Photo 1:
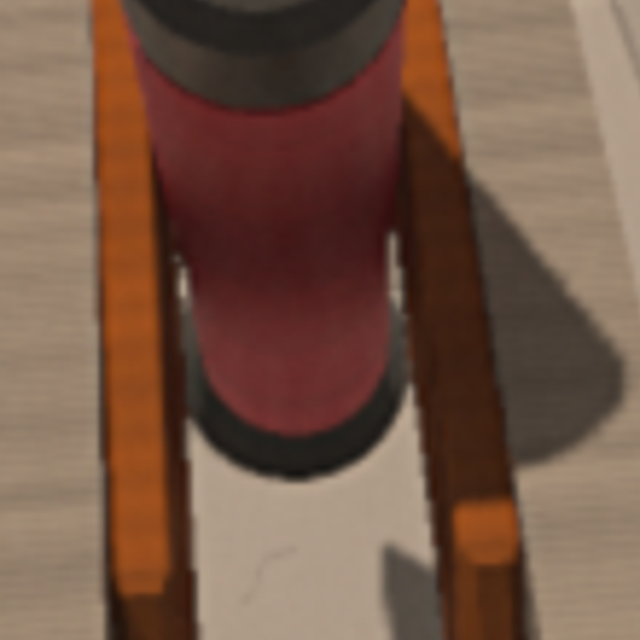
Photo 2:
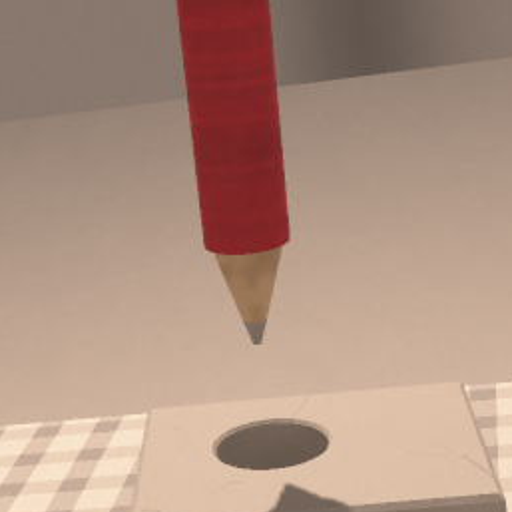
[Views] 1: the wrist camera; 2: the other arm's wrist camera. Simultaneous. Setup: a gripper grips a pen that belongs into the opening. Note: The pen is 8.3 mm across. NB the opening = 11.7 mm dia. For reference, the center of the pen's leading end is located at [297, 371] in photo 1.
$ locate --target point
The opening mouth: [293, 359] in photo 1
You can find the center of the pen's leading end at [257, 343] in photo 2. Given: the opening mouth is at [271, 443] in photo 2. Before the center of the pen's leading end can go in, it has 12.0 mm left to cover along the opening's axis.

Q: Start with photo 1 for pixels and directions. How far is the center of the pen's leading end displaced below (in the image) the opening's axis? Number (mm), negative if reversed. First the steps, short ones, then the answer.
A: Leading end at [297, 371], opening at [293, 359]
Gap along the axis ≈ 12.0 mm
Pushed straight in, it lands at [300, 406]
Its miss has a component of 47.0 px down in the image
Scale that way ≈ 20.64 px/mm
Offset = 47.0 / 20.64 = 2.3 mm
Answer: 2.3
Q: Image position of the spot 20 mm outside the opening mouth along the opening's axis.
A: [287, 293]
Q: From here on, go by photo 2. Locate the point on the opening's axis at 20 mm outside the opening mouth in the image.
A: [253, 258]
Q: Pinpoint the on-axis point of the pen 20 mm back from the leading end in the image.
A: [237, 143]
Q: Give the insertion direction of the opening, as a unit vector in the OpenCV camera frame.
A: [0.09, 0.92, 0.38]
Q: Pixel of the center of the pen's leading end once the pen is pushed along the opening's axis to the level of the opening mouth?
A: [268, 452]
